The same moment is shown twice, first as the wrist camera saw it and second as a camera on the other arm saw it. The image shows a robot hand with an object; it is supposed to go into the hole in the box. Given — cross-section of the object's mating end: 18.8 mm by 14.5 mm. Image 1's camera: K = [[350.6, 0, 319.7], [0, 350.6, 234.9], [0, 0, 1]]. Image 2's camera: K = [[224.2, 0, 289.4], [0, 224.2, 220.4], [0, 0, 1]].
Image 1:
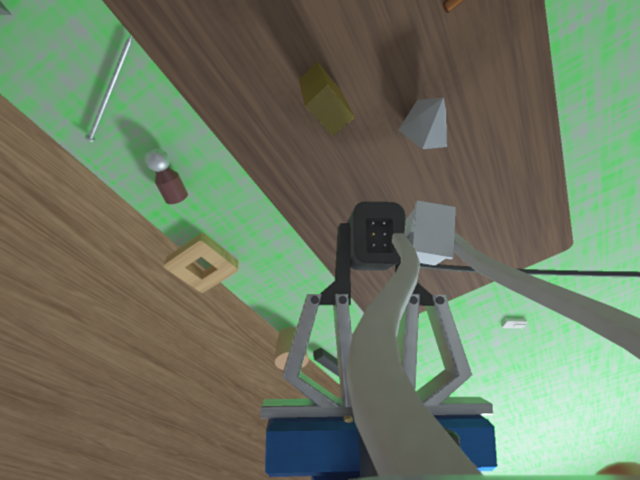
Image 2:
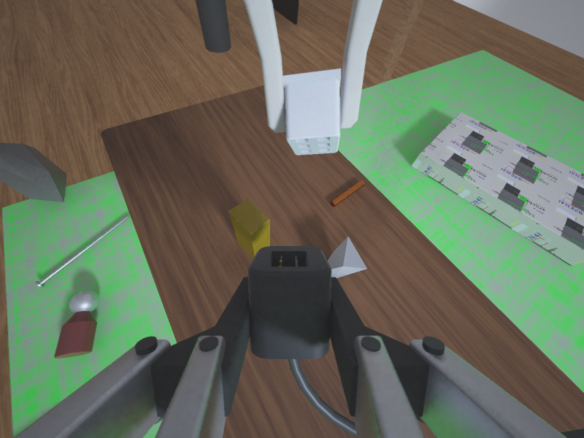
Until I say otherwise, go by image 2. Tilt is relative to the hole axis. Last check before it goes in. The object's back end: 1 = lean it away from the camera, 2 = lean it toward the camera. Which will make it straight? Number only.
2
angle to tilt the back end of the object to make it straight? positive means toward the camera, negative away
+5°
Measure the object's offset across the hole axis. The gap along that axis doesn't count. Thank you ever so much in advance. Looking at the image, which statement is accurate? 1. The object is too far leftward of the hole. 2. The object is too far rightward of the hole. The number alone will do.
2
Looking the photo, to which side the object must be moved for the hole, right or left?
Left
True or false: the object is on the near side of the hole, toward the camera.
True
